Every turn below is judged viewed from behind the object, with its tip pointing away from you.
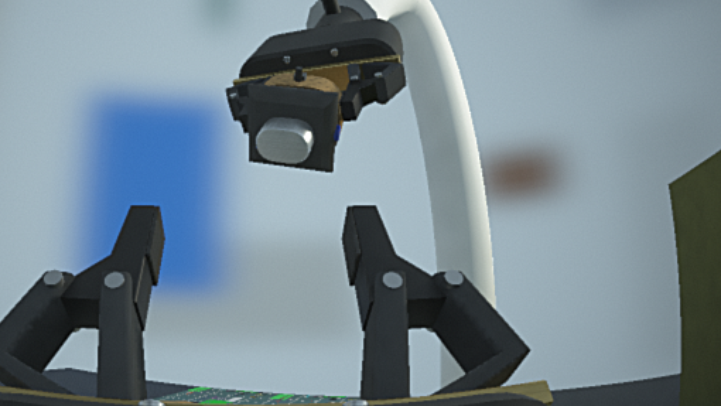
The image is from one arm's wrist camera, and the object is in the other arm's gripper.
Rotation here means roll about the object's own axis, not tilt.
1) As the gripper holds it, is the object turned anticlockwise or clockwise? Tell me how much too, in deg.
15 deg anticlockwise
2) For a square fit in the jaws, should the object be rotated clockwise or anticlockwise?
clockwise
